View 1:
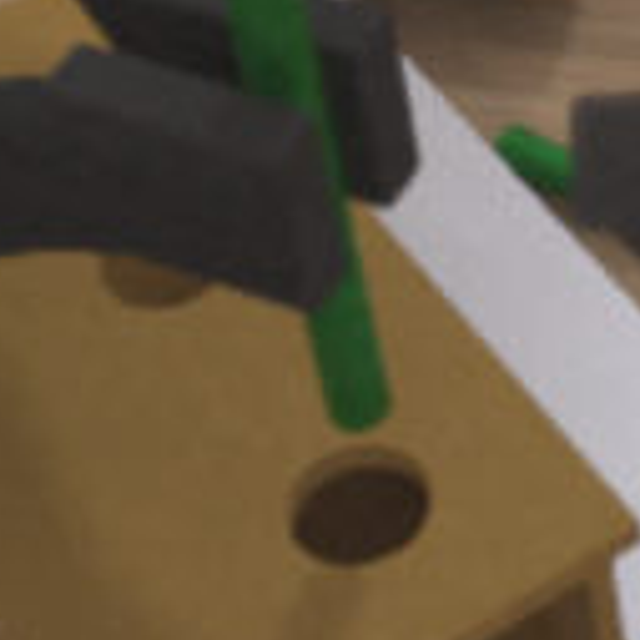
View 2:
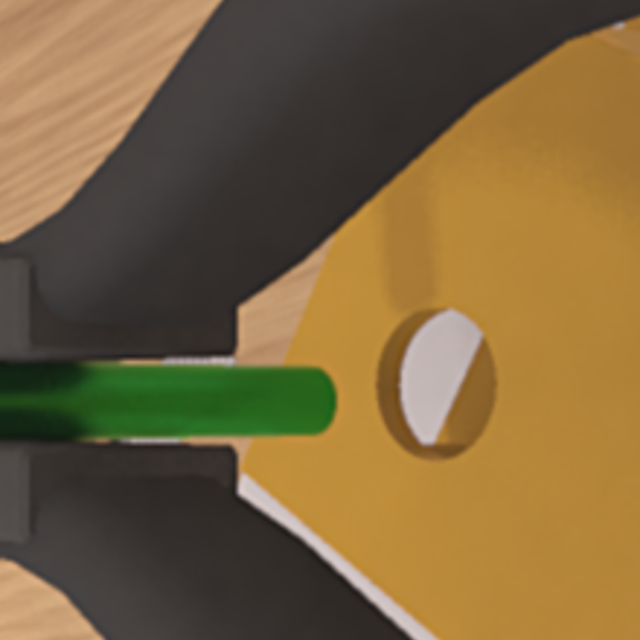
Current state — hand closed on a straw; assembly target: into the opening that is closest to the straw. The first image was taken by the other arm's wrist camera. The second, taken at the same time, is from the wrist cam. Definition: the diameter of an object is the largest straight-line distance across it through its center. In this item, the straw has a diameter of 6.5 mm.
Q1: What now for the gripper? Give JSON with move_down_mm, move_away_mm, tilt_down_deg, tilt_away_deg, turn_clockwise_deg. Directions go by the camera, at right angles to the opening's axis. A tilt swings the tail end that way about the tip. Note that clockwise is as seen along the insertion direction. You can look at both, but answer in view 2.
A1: {"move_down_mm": -1.6, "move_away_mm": -1.7, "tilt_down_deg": 0, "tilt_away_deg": 0, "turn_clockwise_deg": 0}
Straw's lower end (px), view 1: [359, 405]
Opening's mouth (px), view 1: [358, 504]
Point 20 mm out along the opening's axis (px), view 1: [327, 379]
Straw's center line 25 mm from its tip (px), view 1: [319, 235]
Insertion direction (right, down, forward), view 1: [0.06, 0.74, 0.67]
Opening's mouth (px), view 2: [434, 384]
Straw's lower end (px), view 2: [311, 401]
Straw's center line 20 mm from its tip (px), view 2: [145, 401]
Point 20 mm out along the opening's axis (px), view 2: [284, 383]
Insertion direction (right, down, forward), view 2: [0.83, 0.00, 0.56]
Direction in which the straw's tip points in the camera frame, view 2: [0.83, 0.00, 0.56]
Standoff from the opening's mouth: 14.8 mm
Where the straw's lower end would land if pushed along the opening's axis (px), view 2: [420, 401]
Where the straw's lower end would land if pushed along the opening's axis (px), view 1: [381, 497]
